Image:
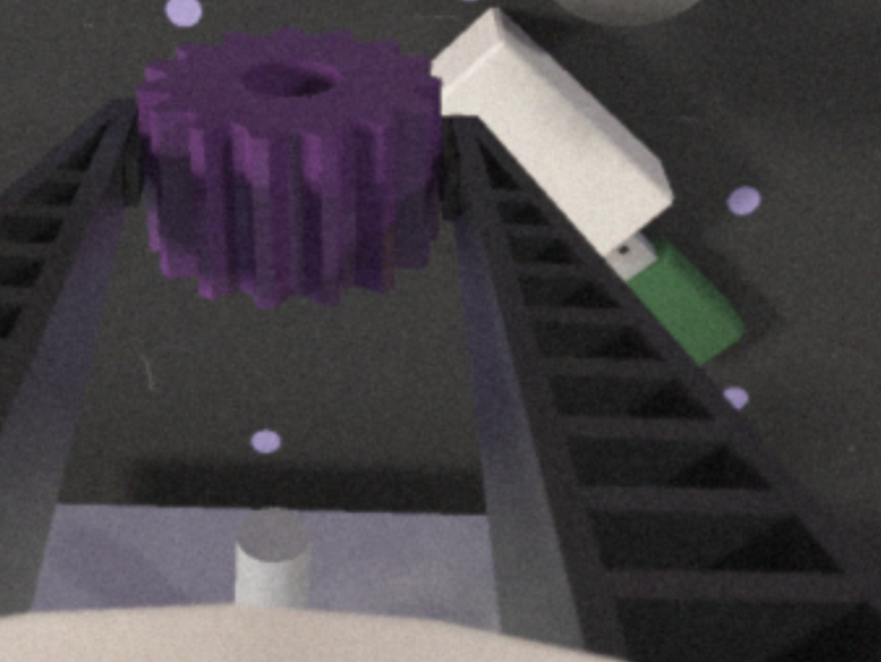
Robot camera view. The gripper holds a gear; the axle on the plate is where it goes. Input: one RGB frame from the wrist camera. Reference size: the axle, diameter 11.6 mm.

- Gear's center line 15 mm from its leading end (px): (292, 132)
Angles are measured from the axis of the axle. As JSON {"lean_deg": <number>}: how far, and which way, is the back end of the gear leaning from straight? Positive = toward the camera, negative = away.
{"lean_deg": -5}
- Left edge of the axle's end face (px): (236, 534)
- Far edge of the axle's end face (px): (275, 508)
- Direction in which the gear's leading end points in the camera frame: [-0.02, 0.89, 0.46]
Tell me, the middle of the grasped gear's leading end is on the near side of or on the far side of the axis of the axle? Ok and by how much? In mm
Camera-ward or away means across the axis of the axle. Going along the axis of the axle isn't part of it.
Far side, 1 mm
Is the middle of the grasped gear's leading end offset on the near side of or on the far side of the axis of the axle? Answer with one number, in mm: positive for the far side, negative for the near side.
1
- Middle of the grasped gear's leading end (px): (295, 235)
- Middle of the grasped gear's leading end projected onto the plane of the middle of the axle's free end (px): (284, 531)
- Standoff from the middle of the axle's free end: 55 mm
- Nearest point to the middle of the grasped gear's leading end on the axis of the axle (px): (282, 237)
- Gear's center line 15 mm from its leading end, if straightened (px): (298, 136)
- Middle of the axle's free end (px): (274, 534)
